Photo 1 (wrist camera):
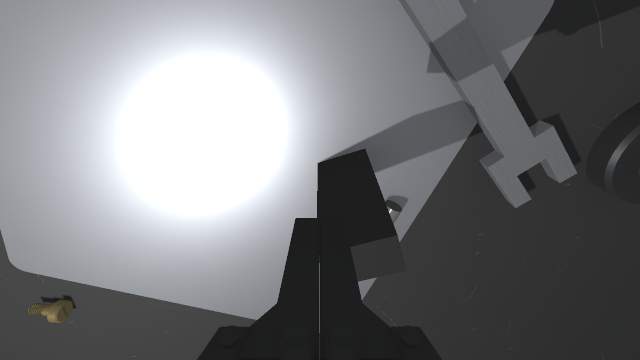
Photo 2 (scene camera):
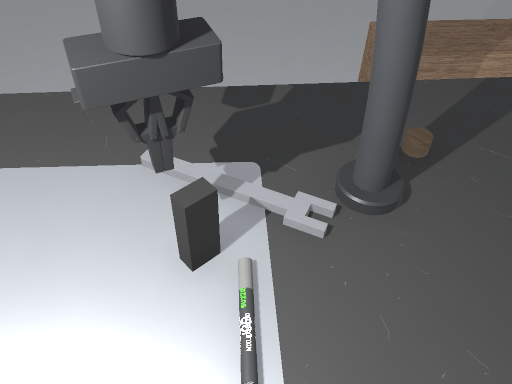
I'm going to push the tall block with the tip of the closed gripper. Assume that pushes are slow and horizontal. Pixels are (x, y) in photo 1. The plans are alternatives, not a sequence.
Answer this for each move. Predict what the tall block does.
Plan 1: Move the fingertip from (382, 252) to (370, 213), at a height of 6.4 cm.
It starts to tip over.
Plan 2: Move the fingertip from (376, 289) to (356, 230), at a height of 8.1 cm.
It starts to tip over.
